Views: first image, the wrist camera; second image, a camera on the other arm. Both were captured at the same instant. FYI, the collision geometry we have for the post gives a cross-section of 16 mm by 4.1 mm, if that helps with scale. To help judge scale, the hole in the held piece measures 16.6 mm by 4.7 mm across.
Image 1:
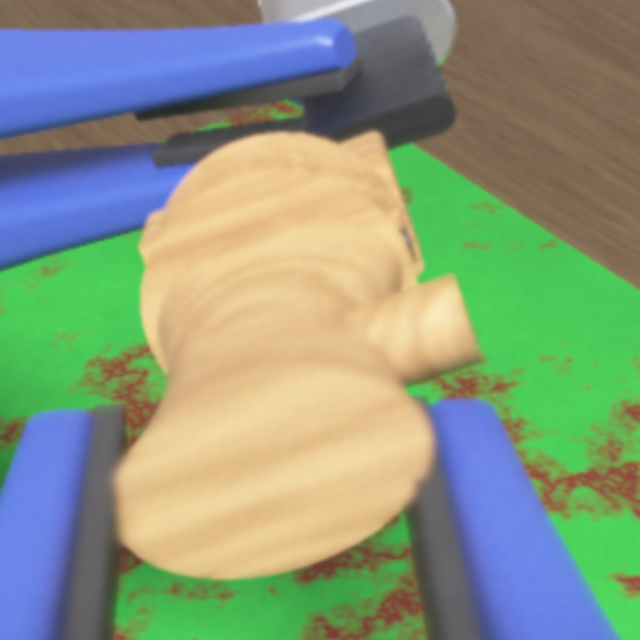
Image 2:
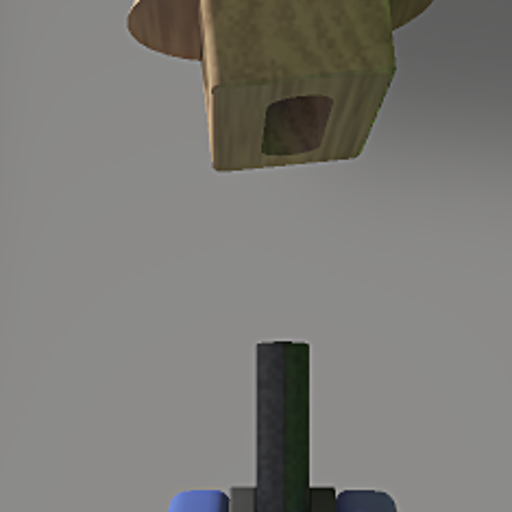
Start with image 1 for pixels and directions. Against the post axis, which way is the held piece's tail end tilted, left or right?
Left

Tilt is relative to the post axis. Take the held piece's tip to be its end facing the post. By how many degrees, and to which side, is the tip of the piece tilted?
2° to the right

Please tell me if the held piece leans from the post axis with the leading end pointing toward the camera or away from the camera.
Away

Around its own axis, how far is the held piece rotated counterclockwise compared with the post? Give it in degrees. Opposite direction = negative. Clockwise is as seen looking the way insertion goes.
2

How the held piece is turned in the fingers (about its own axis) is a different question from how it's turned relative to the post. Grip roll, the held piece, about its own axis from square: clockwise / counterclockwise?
Counterclockwise

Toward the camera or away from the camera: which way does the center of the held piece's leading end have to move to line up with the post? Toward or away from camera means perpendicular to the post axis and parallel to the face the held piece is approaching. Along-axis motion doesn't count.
Toward

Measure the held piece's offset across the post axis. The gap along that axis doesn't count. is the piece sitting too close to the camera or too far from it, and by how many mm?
too far from the camera, 2.7 mm

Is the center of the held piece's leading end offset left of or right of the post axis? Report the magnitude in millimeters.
11.3 mm left

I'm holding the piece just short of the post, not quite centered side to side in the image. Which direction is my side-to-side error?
Leftward.

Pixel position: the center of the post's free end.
[381, 133]

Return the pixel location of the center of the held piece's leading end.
[283, 230]

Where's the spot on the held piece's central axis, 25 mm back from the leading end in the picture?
[278, 315]

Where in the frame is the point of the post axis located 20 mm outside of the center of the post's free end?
[398, 203]

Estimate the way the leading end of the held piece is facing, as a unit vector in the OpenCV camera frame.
[0.03, -0.42, 0.91]

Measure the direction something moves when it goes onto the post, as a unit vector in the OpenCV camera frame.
[-0.01, -0.51, 0.86]

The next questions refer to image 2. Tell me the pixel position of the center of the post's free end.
[282, 353]

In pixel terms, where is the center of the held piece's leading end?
[295, 127]

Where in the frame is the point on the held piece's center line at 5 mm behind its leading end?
[287, 59]

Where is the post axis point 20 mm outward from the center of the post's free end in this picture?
[282, 107]

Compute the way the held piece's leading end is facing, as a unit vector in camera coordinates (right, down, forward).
[0.11, 0.99, 0.02]

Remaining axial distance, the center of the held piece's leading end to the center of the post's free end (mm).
15.2 mm

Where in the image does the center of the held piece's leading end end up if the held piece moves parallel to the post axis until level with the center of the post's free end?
[295, 336]

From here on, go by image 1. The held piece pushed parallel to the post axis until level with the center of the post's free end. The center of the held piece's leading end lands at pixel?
[279, 175]

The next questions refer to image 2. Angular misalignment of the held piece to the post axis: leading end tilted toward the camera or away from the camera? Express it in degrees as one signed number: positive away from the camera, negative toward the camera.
1
